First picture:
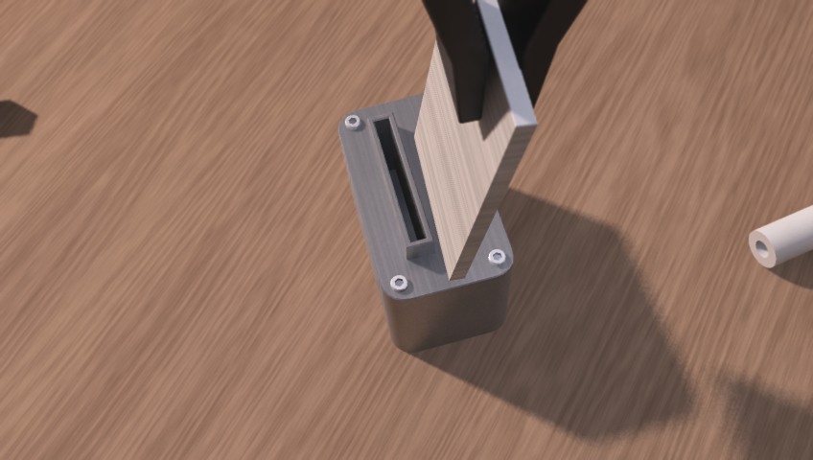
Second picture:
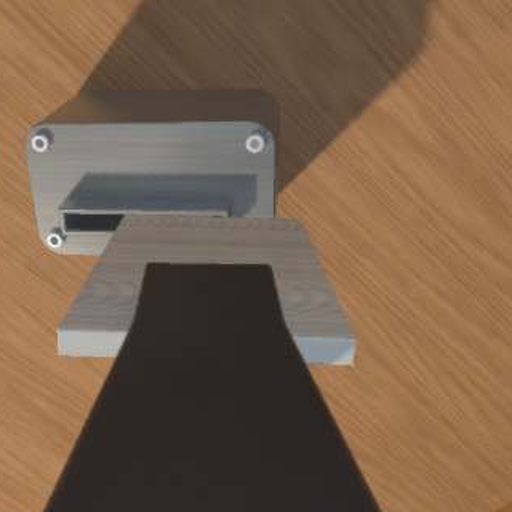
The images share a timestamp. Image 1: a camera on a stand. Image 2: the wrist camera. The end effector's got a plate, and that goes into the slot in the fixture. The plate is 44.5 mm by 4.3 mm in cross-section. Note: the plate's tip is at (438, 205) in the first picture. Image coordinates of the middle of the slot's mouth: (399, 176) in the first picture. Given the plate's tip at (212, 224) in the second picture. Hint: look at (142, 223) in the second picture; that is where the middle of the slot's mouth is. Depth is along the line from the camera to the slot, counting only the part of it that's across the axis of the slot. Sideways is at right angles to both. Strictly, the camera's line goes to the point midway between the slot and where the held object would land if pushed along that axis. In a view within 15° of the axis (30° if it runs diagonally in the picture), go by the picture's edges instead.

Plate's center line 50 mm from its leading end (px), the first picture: (471, 102)
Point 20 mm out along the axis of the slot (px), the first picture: (394, 138)
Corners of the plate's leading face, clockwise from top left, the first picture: (413, 137), (428, 135), (464, 278), (448, 281)
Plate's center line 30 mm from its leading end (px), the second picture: (210, 258)
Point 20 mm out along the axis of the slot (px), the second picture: (126, 253)
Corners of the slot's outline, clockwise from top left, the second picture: (64, 214), (221, 216), (222, 233), (66, 230)
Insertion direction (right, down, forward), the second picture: [0.12, -0.46, 0.88]
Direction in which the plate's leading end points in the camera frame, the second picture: [0.02, -0.33, 0.94]
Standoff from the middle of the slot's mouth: 1.54 cm
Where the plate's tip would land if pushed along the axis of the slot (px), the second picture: (219, 203)
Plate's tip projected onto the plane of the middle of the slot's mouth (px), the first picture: (439, 232)
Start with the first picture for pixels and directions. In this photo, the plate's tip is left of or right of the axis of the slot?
Right
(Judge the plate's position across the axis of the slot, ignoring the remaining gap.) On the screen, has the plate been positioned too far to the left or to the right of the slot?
It has been positioned too far to the right.
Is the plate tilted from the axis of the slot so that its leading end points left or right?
Left
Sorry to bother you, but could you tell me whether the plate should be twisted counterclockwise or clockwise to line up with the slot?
Counterclockwise
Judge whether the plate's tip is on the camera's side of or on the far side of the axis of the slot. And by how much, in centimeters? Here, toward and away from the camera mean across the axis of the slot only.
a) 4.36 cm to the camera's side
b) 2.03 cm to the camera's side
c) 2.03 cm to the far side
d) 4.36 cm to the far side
b
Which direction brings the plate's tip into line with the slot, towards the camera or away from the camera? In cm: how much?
Away, 2.03 cm
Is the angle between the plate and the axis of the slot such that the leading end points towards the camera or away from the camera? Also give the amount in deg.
Away, 4°
